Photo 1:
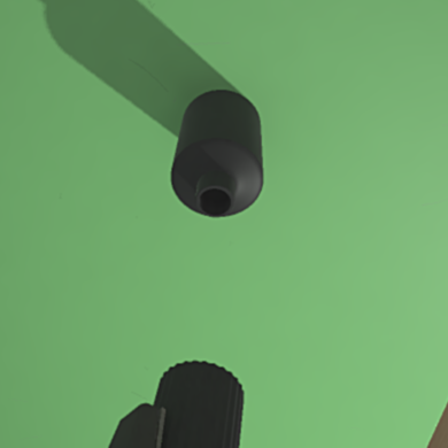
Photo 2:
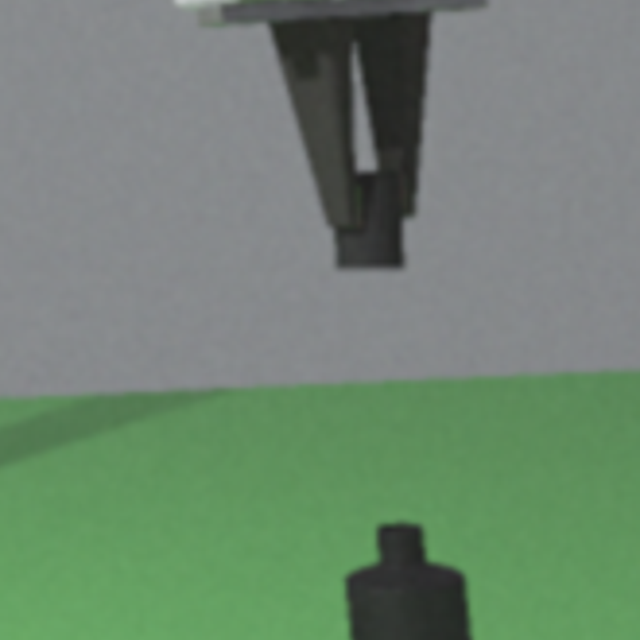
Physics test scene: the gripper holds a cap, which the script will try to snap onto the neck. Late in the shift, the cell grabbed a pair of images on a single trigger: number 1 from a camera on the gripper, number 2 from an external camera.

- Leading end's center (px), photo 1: [201, 391]
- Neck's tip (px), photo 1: [215, 202]
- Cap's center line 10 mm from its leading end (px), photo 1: [194, 427]
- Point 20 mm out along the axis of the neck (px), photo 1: [212, 235]
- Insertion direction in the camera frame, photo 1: [0.04, -0.52, 0.85]
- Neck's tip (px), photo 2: [399, 527]
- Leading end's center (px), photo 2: [370, 268]
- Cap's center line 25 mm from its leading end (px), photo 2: [367, 188]
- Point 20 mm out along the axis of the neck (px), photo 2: [392, 462]
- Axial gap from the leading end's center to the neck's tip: 80.2 mm
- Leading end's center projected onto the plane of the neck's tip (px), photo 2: [397, 527]
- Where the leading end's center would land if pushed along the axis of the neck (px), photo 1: [216, 203]

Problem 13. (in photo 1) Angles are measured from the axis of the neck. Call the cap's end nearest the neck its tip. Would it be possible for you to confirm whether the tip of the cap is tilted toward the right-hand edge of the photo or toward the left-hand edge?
It is tilted toward the right-hand edge.

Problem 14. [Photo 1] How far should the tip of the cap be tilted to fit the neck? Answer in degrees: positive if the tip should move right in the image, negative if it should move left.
-5°

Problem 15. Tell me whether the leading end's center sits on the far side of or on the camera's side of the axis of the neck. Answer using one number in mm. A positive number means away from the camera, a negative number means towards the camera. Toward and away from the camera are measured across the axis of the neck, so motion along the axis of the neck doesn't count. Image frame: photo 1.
0.6

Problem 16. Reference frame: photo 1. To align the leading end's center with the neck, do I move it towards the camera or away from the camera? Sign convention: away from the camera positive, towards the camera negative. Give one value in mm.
-0.6

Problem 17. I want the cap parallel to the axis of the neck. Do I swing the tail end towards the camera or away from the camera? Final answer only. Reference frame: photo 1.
Away

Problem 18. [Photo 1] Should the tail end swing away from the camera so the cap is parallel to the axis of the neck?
Yes
